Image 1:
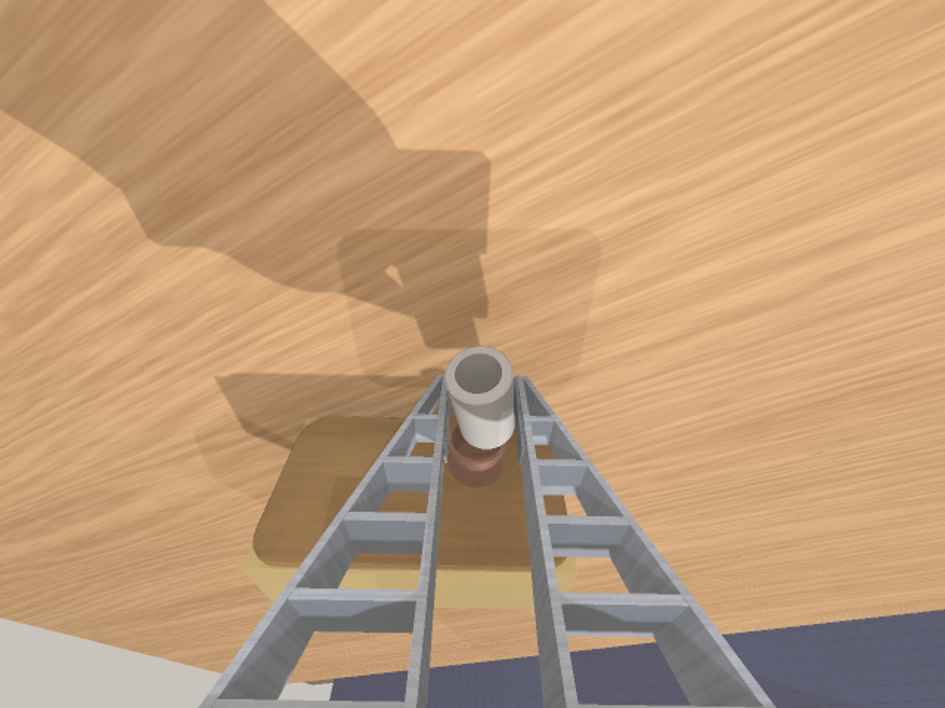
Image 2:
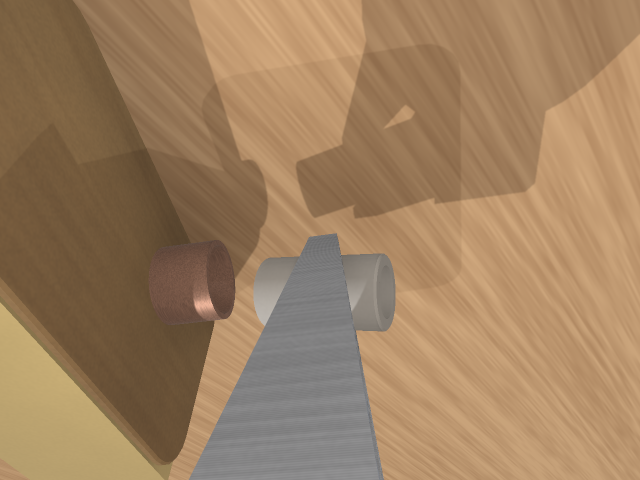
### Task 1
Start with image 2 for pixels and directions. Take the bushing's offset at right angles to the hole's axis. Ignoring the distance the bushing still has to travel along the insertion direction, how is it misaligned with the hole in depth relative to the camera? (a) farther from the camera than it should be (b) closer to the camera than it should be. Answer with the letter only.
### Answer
b
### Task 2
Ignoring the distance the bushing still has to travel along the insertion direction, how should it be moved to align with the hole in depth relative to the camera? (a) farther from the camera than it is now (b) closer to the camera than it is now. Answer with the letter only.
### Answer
a
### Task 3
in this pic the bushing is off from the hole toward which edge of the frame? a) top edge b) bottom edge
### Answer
b
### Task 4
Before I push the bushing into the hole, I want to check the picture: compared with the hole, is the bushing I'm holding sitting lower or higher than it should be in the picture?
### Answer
lower
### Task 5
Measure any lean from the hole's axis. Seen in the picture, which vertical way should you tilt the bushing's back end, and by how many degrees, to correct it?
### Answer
Up, 5.3°
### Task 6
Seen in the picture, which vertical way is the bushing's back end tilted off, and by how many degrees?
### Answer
Down, 5.3°
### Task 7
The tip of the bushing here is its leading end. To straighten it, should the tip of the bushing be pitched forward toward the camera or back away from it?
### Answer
The tip should be pitched forward toward the camera.
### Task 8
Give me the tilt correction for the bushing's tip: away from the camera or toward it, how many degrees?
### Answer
Toward the camera, 16.0°
